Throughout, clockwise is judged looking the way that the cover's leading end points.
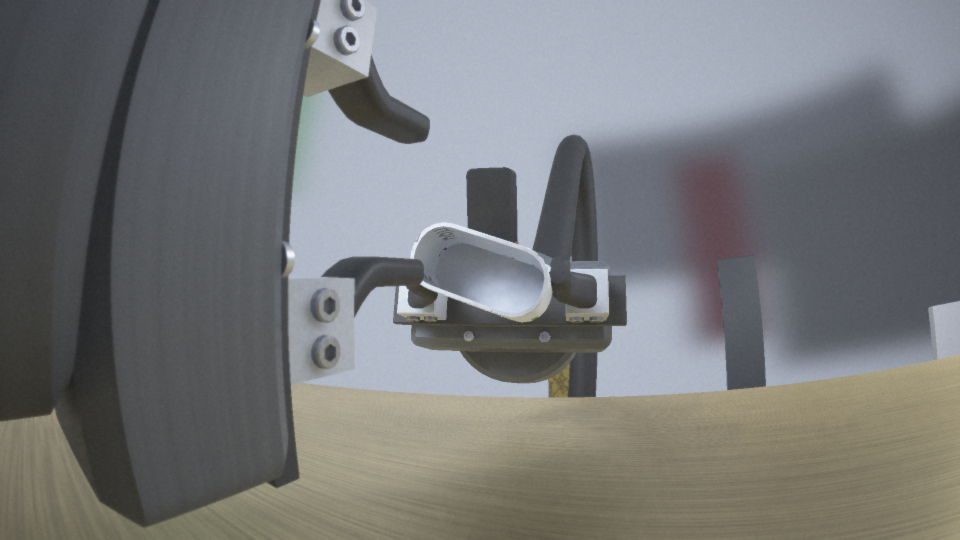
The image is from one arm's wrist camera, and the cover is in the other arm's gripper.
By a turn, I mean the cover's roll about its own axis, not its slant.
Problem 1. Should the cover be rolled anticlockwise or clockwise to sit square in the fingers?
clockwise
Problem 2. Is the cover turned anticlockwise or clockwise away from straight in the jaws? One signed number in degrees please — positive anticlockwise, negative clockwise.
20
